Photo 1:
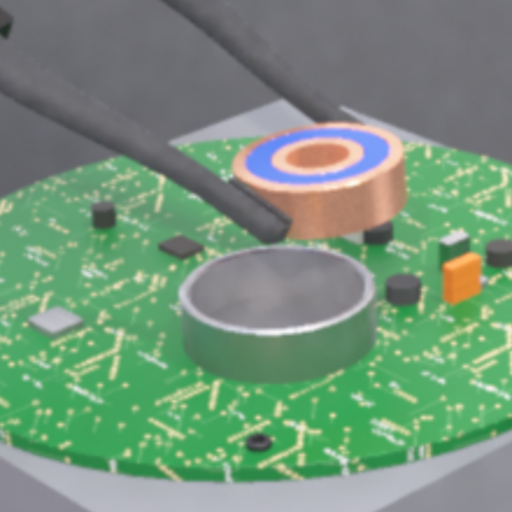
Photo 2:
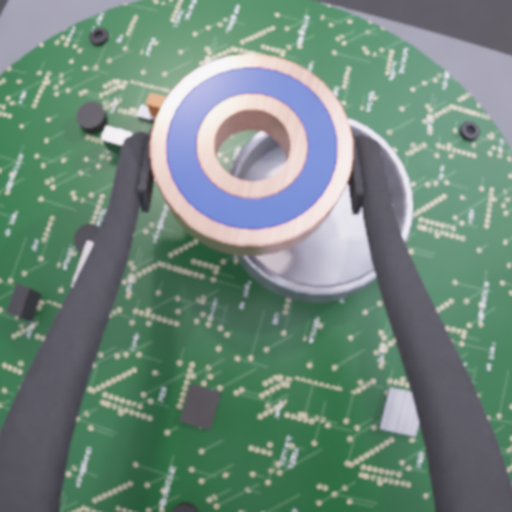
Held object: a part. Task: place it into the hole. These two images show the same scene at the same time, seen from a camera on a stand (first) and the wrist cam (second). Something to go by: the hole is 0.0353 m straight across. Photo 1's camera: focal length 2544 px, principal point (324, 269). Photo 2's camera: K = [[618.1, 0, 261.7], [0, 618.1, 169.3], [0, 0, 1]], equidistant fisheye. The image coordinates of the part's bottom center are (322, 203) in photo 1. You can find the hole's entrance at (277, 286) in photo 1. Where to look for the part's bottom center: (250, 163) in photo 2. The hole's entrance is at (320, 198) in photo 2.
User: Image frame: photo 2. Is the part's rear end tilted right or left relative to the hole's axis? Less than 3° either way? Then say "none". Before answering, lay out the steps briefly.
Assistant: Bottom at (250, 163)
10 mm back along its center line: (252, 145)
If it were straight, that would be at (251, 141)
The difference has a component of 1.5 px right
At about 5.94 px/mm, that's 1.5 / 5.94 = 0.3 mm
Its rear end leans asin(0.3 / 10) = 2° that way, so its bottom points left
Answer: none

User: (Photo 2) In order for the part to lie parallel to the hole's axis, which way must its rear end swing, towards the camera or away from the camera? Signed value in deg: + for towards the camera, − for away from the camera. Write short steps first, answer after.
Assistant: Bottom at (250, 163)
10 mm back along its center line: (252, 145)
If it were straight, that would be at (251, 141)
The difference has a component of 3.2 px towards the camera
At about 5.49 px/mm, that's 3.2 / 5.49 = 0.6 mm
Its rear end leans asin(0.6 / 10) = 3° that way, so its bottom points away from the camera
Answer: -3

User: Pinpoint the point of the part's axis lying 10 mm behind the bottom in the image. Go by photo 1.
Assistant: (317, 157)

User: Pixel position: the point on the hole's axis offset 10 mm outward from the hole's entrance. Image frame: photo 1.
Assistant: (274, 241)

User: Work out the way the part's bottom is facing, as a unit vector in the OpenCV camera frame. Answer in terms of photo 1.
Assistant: [0.10, 0.90, 0.42]

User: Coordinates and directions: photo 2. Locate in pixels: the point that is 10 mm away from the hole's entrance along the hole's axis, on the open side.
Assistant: (326, 182)

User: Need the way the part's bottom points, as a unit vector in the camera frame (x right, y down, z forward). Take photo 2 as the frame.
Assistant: [-0.04, 0.30, 0.95]

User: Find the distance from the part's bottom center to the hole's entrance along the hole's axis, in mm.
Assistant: 13.0 mm

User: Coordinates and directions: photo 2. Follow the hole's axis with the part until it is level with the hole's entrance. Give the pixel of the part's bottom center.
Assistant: (250, 186)

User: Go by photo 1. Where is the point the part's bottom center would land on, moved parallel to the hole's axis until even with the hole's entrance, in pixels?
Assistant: (325, 261)

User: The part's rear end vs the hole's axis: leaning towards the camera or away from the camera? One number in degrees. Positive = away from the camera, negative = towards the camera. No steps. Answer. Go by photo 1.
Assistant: +1

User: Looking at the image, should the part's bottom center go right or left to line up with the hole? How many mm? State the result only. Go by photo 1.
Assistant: Left, 10.0 mm
